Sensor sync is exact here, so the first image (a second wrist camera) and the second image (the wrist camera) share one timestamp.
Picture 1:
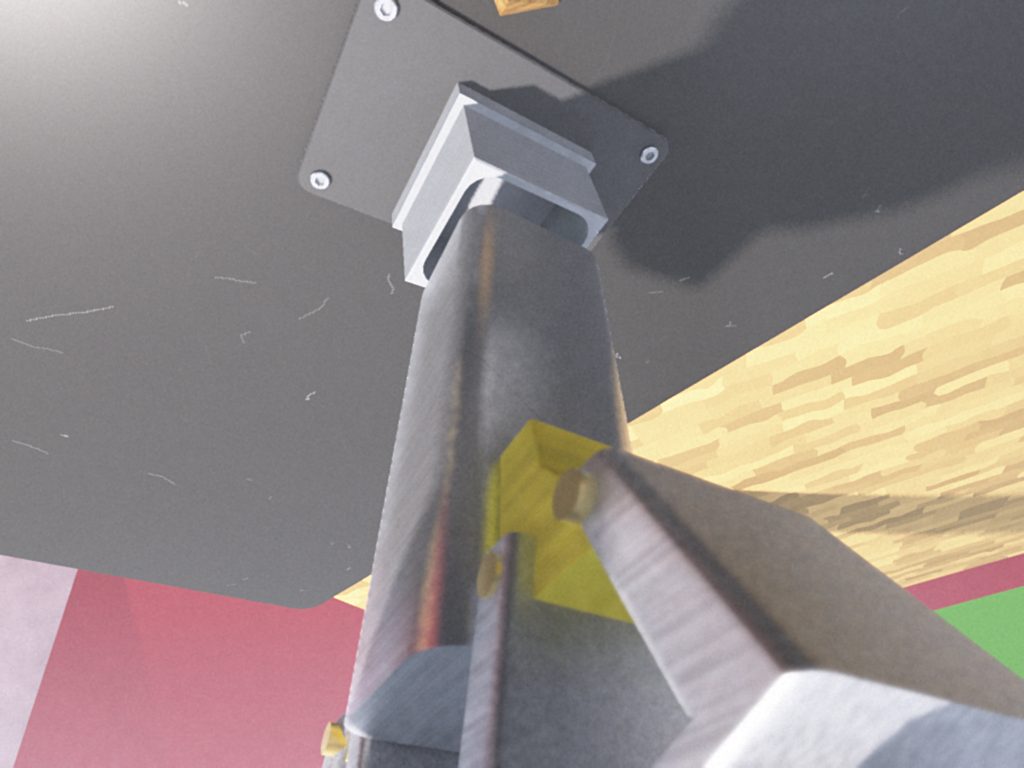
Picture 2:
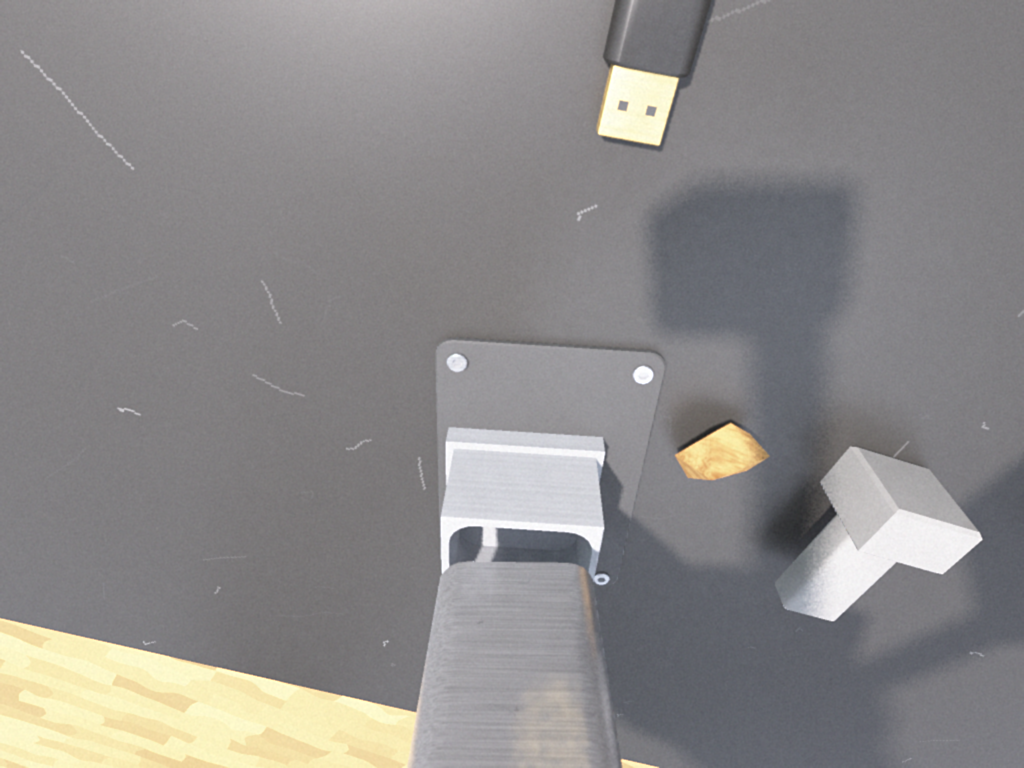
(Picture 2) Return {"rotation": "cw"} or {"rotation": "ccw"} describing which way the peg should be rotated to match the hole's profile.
{"rotation": "cw"}
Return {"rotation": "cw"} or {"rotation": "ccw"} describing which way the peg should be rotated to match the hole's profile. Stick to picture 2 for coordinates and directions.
{"rotation": "cw"}
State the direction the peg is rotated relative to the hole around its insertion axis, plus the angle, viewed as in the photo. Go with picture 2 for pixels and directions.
counterclockwise, 3°
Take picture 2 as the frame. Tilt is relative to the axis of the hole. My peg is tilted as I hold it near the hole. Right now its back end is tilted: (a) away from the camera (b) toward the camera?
b
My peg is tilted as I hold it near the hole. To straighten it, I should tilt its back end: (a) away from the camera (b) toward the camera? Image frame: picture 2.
a
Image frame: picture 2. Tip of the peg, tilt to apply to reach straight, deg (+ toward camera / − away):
10°
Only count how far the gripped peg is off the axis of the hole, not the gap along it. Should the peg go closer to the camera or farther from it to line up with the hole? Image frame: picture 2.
Farther
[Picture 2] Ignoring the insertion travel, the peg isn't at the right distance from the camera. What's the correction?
Move it farther from the camera.
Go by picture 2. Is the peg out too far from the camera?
No
